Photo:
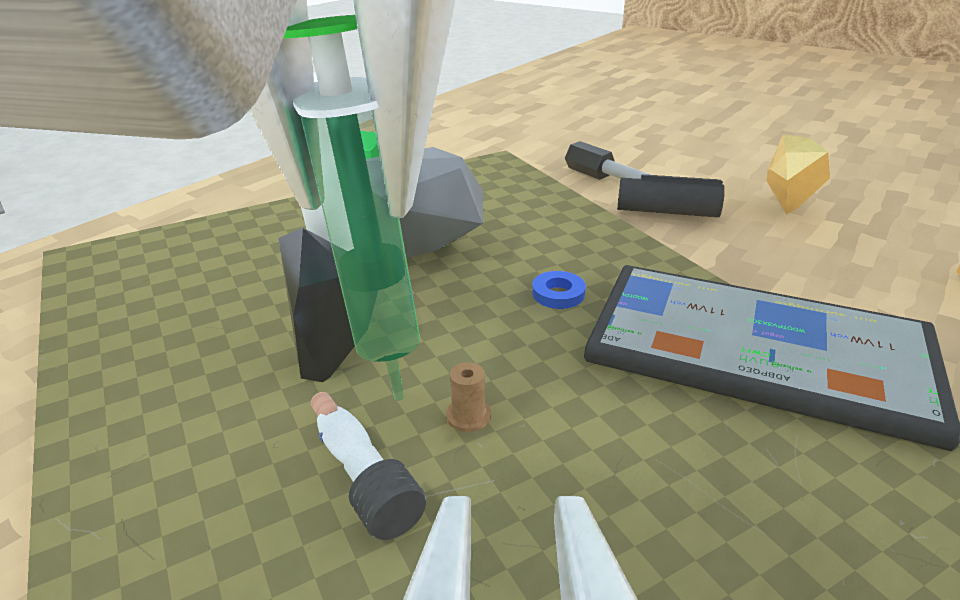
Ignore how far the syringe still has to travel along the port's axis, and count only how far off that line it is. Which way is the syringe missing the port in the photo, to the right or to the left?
It's missing it to the left.
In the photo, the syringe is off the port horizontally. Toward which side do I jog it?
The right side
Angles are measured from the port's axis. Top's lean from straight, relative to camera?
4° away from the camera.
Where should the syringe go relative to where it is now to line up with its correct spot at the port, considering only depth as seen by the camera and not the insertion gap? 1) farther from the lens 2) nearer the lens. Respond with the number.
1
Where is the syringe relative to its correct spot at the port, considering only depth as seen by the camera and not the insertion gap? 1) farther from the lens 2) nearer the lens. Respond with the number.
2
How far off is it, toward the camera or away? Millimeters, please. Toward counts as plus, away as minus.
+19.1 mm
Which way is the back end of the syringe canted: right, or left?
It's canted left.
